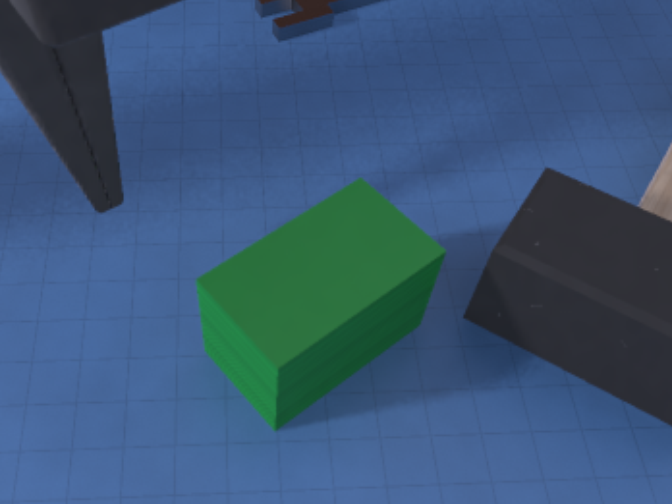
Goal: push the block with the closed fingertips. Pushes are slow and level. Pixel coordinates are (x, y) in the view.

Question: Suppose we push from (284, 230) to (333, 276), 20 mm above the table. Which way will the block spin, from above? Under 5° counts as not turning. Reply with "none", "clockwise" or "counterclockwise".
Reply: clockwise
